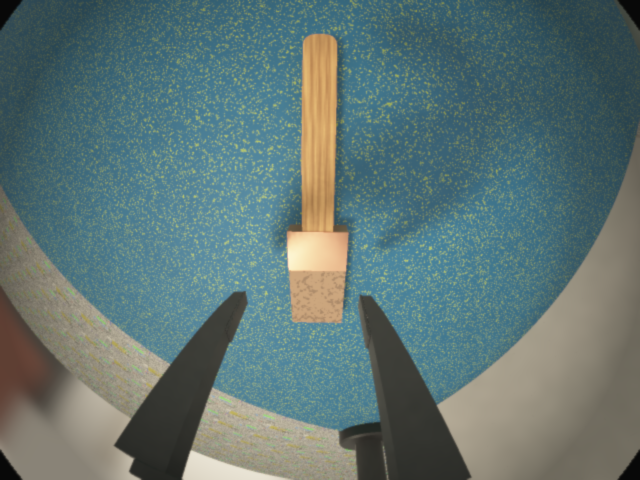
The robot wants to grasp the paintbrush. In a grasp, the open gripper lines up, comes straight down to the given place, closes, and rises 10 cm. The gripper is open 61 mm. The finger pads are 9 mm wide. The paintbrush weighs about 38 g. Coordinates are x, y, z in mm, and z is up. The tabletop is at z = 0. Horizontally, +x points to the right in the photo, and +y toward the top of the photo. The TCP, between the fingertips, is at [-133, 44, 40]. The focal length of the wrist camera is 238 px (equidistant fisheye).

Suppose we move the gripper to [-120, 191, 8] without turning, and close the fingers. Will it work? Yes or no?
No
